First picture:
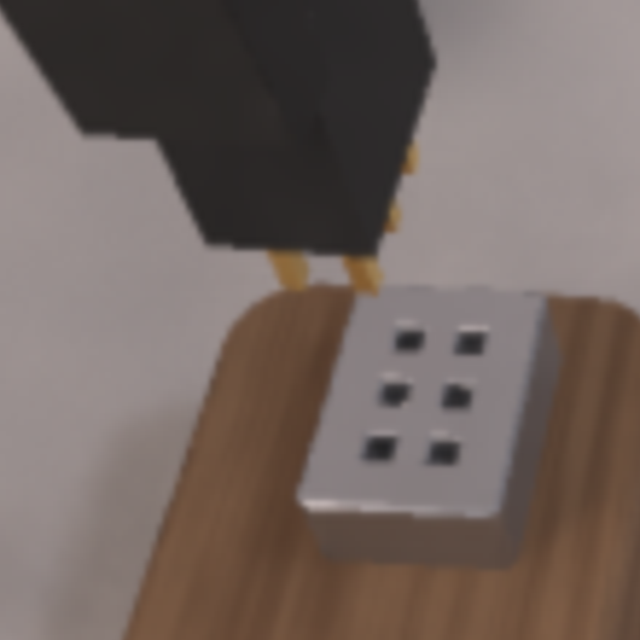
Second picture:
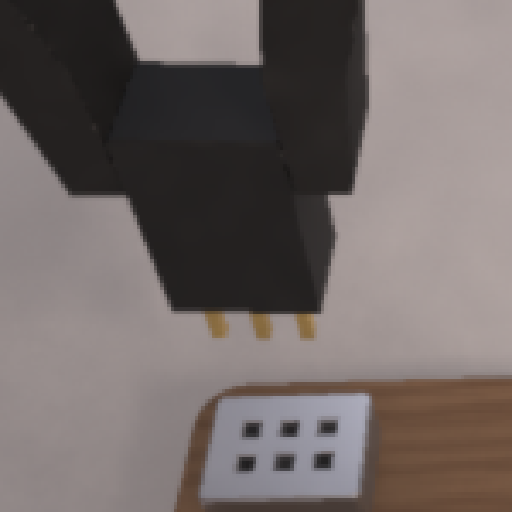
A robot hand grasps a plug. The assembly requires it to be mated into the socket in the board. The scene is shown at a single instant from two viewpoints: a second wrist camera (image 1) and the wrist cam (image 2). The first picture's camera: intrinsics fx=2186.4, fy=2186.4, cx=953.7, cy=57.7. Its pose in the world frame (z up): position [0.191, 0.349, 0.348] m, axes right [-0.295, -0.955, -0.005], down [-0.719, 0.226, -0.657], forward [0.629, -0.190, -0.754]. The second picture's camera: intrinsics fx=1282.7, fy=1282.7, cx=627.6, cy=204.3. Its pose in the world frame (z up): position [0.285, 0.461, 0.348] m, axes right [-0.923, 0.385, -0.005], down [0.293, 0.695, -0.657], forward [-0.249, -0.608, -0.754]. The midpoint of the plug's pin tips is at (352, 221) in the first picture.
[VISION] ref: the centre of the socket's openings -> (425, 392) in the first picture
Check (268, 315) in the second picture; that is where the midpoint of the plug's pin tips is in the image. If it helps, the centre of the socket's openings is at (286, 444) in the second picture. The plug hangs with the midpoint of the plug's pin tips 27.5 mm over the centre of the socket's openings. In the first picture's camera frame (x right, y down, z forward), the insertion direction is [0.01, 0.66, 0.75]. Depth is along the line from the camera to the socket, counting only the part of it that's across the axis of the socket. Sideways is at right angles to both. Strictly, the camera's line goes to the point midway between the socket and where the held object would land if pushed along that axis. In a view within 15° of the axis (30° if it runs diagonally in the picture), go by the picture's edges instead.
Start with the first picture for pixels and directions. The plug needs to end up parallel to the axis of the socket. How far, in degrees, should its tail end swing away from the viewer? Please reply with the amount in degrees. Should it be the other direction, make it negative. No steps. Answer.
2
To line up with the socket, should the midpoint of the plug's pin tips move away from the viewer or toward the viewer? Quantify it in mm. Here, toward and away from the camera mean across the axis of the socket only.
Away, 3.5 mm
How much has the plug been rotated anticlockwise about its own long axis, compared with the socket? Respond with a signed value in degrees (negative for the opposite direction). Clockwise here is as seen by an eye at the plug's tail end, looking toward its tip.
-2
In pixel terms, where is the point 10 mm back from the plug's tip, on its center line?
(318, 134)
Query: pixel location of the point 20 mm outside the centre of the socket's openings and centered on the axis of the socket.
(374, 244)
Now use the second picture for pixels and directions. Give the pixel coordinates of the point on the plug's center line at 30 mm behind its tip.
(215, 137)
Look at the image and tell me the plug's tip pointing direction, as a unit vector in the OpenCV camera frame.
[-0.03, 0.66, 0.75]
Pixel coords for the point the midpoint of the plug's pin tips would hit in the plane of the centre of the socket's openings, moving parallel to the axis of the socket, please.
(313, 438)
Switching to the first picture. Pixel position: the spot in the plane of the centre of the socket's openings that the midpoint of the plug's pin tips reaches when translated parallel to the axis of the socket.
(427, 430)
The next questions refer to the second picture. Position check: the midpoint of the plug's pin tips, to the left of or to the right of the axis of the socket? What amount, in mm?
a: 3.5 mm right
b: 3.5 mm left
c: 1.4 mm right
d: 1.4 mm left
a
